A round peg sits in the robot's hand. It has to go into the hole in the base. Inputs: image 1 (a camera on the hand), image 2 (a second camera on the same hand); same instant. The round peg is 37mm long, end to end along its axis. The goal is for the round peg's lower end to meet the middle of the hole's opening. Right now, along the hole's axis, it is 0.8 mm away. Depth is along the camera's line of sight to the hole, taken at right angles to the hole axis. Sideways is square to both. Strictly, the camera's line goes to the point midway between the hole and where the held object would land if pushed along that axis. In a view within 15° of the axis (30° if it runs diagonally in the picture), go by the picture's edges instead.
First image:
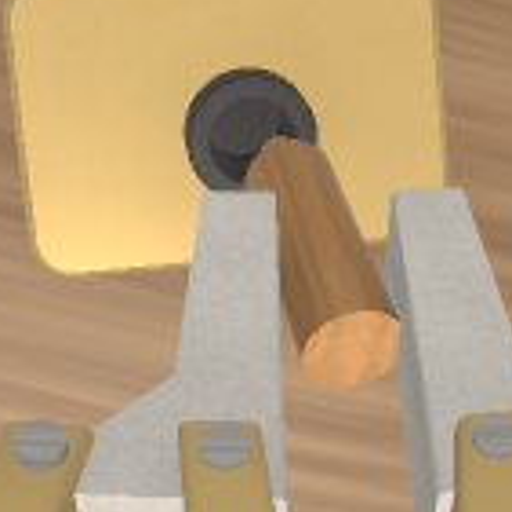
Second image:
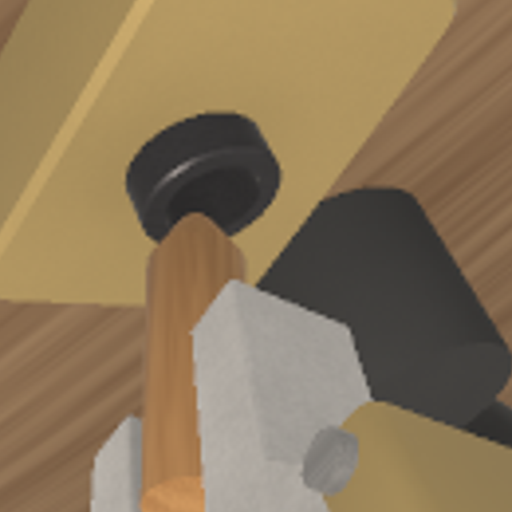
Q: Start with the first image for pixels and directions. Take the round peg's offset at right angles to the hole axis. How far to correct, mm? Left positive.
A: 2.4 mm
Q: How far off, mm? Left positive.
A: -2.4 mm
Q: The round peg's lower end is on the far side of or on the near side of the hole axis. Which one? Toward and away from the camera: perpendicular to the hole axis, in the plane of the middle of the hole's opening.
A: Far side
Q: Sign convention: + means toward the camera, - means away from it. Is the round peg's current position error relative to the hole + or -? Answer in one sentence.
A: The error is -.
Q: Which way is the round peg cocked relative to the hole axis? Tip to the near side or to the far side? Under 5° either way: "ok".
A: Near side
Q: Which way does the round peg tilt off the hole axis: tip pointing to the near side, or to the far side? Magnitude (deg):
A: Near side, 21°
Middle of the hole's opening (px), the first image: (253, 141)
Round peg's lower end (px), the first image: (277, 148)
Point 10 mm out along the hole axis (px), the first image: (262, 160)
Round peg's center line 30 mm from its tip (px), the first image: (336, 303)
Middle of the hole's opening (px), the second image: (213, 202)
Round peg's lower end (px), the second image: (195, 224)
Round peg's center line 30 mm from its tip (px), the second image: (198, 443)
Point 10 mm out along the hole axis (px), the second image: (247, 270)
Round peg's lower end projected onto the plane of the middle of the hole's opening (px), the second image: (193, 218)
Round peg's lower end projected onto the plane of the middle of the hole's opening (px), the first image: (276, 146)
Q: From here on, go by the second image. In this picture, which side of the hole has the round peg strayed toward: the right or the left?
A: It has strayed toward the left.
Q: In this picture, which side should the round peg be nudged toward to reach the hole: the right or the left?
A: It should be nudged toward the right.
